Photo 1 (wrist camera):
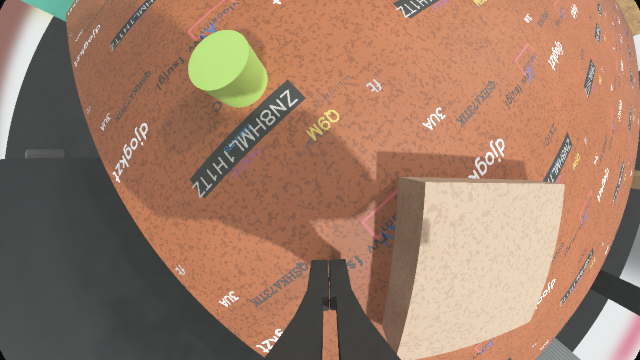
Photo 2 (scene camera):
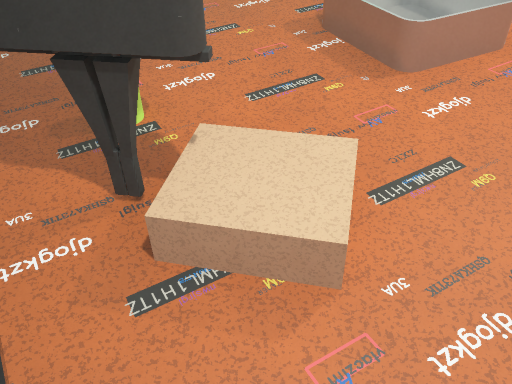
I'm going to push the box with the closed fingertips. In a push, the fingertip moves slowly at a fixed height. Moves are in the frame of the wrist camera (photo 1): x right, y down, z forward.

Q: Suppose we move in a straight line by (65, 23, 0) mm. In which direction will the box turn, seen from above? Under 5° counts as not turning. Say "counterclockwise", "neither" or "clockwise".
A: counterclockwise

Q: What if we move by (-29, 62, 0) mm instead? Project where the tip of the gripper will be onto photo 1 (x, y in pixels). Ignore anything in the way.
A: (281, 347)

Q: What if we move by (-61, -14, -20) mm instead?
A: (204, 246)
